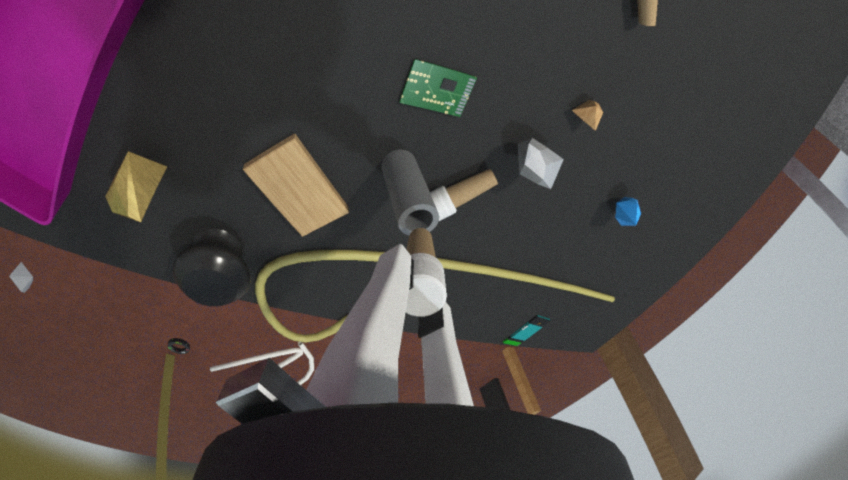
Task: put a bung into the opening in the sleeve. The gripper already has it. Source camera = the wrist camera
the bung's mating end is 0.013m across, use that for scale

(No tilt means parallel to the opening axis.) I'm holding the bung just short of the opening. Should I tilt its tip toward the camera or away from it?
Toward the camera.

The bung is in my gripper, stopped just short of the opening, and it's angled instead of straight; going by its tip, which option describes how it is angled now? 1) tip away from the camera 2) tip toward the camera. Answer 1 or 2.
1

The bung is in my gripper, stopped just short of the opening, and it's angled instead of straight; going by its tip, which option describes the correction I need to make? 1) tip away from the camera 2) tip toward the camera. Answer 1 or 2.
2

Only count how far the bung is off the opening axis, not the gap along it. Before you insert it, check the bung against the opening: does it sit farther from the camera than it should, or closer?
Farther

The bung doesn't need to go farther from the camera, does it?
No, it doesn't.

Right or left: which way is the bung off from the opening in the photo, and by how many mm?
Left, 2.2 mm

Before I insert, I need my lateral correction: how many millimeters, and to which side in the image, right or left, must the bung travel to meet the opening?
2.2 mm, right

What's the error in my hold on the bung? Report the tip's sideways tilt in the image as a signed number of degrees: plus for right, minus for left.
8°

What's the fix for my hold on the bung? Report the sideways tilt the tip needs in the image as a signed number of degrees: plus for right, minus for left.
-8°

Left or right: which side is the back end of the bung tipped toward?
Left
